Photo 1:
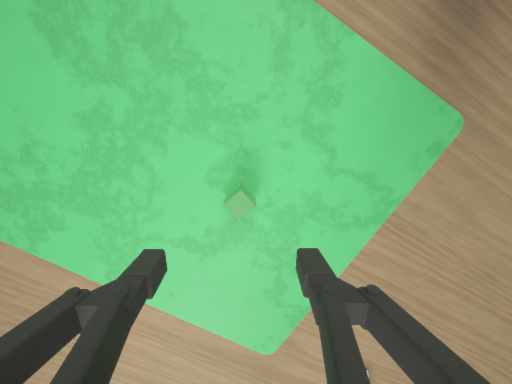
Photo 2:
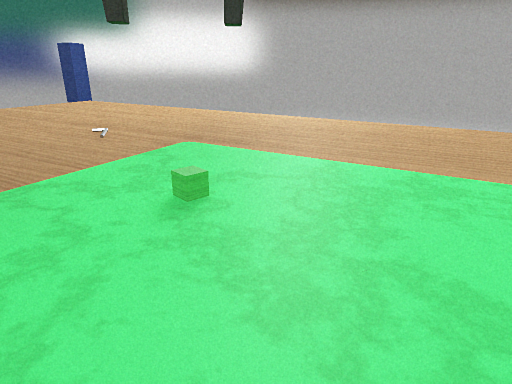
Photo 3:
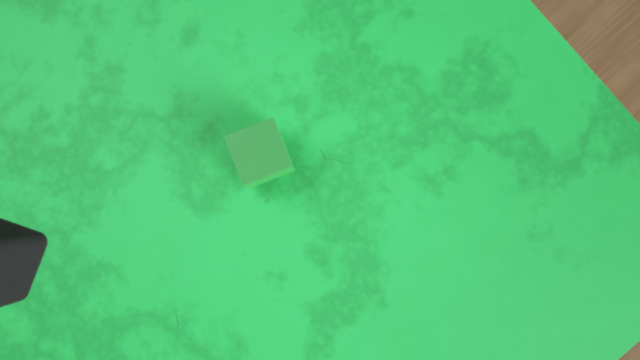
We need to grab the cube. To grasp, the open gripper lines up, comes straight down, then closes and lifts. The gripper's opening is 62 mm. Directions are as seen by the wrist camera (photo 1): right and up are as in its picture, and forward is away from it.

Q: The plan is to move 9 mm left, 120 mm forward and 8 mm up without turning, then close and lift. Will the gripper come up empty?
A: Yes.
